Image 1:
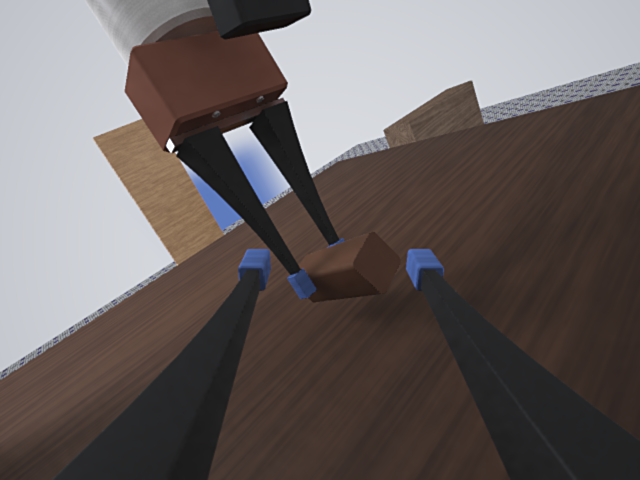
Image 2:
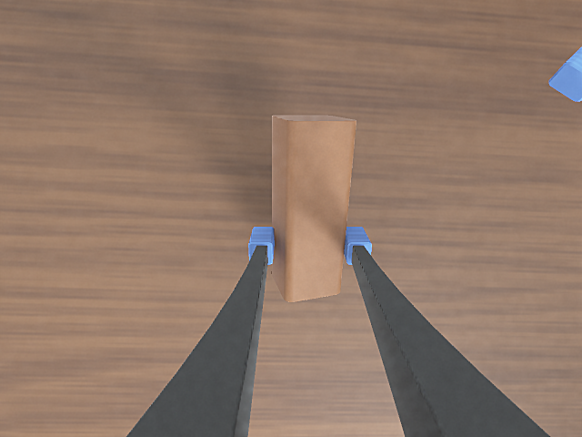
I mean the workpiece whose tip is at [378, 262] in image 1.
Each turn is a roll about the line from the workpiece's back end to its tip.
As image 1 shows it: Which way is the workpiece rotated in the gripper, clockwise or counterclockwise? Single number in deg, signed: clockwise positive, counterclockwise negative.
-18

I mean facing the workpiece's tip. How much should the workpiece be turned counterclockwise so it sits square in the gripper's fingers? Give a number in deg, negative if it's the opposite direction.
-18

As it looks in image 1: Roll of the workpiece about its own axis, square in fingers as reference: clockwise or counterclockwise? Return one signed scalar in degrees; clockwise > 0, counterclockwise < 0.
-18
